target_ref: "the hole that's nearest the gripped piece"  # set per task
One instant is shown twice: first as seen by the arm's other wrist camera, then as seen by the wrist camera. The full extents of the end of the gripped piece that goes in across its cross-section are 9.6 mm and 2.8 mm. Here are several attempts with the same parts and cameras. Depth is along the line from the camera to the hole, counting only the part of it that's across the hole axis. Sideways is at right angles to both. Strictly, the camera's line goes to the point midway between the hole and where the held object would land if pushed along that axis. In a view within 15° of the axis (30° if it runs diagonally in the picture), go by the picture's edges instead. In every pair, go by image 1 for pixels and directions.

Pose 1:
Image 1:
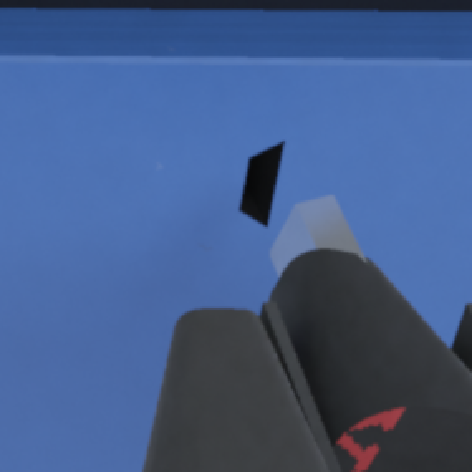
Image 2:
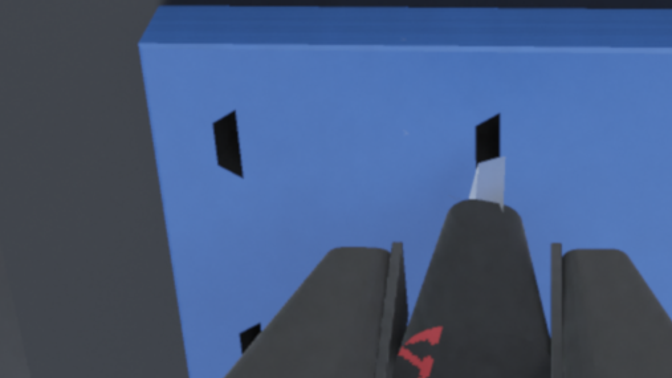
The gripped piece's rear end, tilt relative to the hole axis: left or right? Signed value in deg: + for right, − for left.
-2
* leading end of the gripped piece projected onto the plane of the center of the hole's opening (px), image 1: (263, 168)

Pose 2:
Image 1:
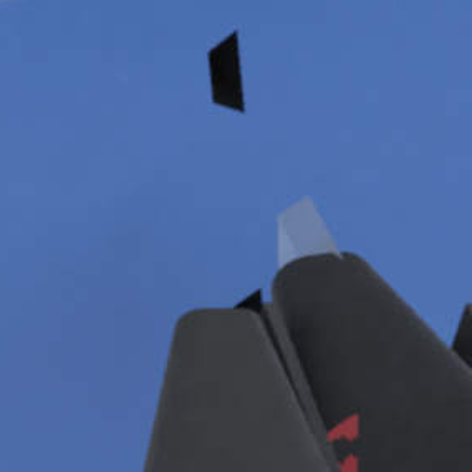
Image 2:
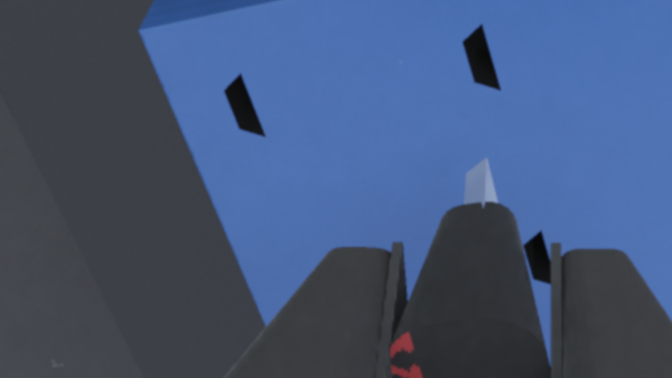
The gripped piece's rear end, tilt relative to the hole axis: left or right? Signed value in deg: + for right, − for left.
0
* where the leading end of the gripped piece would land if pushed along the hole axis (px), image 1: (229, 113)

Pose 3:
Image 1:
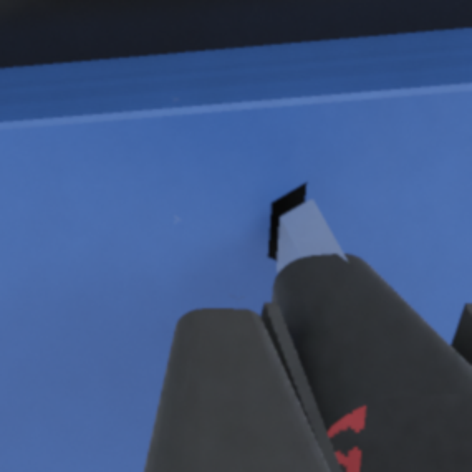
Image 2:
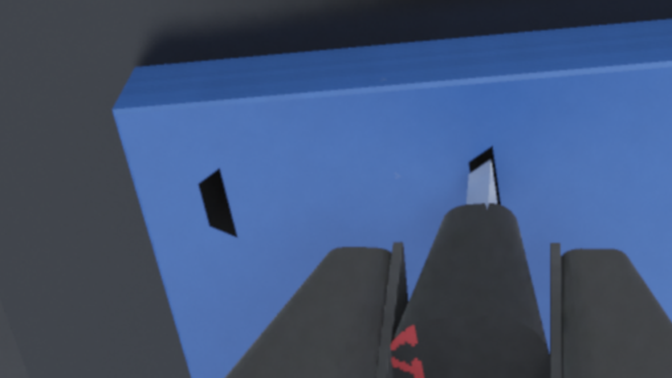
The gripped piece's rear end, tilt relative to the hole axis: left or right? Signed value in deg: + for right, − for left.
0
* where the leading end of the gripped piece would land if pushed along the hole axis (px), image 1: (286, 228)
